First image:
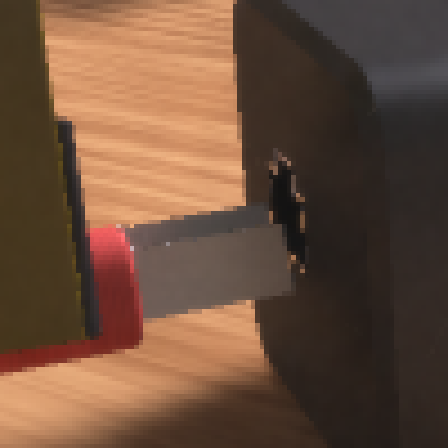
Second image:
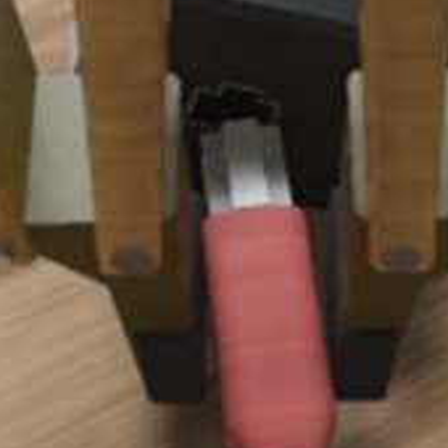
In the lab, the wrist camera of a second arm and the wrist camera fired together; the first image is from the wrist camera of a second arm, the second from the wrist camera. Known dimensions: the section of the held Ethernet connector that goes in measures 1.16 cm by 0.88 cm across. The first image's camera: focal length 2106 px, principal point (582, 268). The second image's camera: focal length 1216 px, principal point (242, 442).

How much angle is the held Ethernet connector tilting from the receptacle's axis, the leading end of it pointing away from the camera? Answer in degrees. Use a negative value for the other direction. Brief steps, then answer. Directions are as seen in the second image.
Leading end at (239, 141)
30 mm back along its center line: (265, 317)
If it were straight, that would be at (246, 316)
The difference has a component of 3.0 px further from the camera
At about 3.44 px/mm, that's 3.0 / 3.44 = 0.9 mm
Its back end leans asin(0.9 / 30) = 2° that way, so its leading end points nearer to the camera
Answer: -2
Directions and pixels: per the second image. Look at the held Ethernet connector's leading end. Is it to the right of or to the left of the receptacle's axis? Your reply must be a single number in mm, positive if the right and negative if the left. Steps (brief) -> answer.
Leading end at (239, 141), receptacle at (231, 113)
Gap along the axis ≈ 2.4 mm
Pushed straight in, it lands at (239, 128)
Its miss has a component of 7.3 px to the right
Scale that way ≈ 6.66 px/mm
Offset = 7.3 / 6.66 = 1.1 mm
Answer: 1.1
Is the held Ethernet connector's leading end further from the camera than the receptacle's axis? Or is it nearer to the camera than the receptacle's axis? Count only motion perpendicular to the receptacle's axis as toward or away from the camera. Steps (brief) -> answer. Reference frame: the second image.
The second image: leading end at (239, 141), receptacle at (231, 113)
The first image: leading end at (271, 258), receptacle at (287, 217)
Let g be the gap along the axis, d the offset away from the second image's camera, and s the offset to the right in the second image
s ≈ 1.1 mm
In the second image it looks 4.2 mm out along the axis: 0.79 g + 0.62 d = 4.2
In the first image it looks 3.7 mm across the axis (down is positive): 1.0 d + 0.01 s = 3.7
Solving: g = 2.4 mm, d = 3.7 mm
Answer: Further
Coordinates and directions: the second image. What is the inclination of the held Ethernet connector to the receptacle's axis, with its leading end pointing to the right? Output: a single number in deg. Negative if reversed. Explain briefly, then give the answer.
Leading end at (239, 141)
30 mm back along its center line: (265, 317)
If it were straight, that would be at (246, 316)
The difference has a component of 18.5 px to the right
At about 7.07 px/mm, that's 18.5 / 7.07 = 2.6 mm
Its back end leans asin(2.6 / 30) = 5° that way, so its leading end points to the left
Answer: -5
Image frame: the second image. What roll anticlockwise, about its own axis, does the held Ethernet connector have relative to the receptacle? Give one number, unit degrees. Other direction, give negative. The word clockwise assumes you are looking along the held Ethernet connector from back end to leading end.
19
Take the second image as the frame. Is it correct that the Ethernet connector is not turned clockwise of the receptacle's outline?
Yes
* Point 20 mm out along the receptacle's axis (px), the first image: (81, 248)
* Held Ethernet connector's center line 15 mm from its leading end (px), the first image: (119, 286)
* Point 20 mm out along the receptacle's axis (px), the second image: (235, 227)
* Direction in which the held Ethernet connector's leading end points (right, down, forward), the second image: [-0.12, -0.92, 0.36]
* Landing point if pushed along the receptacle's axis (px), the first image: (295, 255)
